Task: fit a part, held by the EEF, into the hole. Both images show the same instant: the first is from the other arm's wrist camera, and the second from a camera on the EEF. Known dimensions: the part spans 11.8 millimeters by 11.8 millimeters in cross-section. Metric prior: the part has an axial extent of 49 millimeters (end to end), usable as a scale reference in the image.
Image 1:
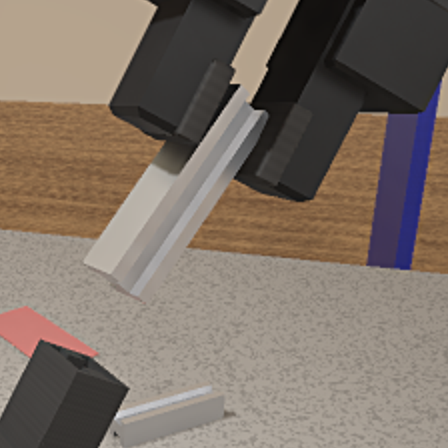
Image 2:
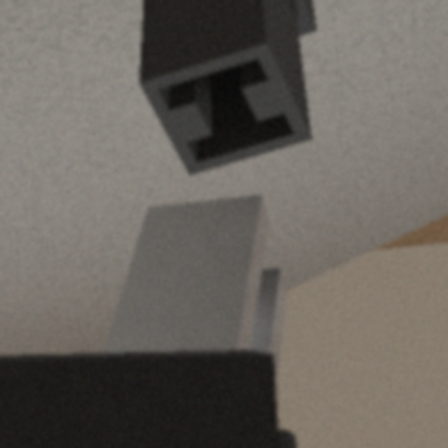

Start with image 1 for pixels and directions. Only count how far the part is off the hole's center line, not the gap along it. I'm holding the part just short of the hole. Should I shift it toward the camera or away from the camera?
I should shift it toward the camera.
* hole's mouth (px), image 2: (226, 112)
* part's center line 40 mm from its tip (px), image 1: (216, 134)
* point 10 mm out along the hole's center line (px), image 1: (105, 322)
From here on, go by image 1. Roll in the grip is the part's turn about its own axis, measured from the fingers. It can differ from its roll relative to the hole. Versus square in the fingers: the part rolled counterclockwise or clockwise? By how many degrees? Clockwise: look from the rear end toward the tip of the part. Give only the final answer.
counterclockwise, 13°
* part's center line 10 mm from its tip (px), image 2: (203, 319)
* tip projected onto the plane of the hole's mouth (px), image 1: (75, 358)
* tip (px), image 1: (114, 283)
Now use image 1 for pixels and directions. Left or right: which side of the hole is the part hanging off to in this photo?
left
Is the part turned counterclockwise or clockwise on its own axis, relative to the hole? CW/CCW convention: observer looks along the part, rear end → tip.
clockwise
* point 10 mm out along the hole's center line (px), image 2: (229, 177)
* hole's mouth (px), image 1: (84, 363)
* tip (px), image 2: (217, 250)
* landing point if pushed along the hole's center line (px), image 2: (214, 123)
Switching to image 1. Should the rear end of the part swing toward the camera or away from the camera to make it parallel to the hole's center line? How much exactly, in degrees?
toward, 12°
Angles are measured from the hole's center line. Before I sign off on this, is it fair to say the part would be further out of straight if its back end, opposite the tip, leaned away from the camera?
Yes
